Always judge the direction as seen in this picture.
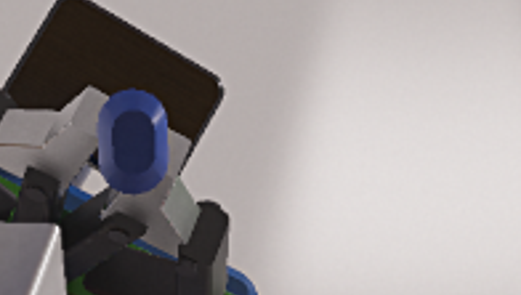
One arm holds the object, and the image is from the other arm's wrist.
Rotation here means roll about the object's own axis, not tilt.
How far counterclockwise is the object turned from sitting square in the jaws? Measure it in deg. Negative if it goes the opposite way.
31
